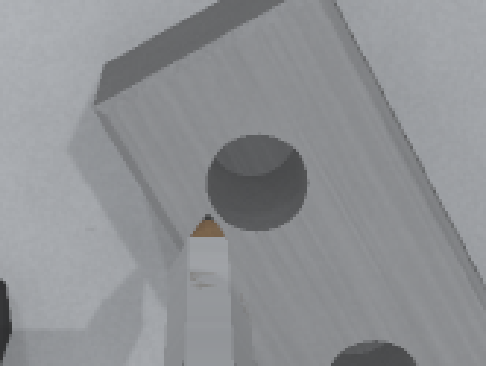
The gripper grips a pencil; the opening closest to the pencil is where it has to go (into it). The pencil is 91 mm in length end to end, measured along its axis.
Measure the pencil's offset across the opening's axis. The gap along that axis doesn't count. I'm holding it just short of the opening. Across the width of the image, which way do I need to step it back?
To the right.
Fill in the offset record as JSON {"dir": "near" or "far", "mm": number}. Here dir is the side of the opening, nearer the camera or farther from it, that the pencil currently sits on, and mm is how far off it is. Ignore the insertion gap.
{"dir": "near", "mm": 0.9}
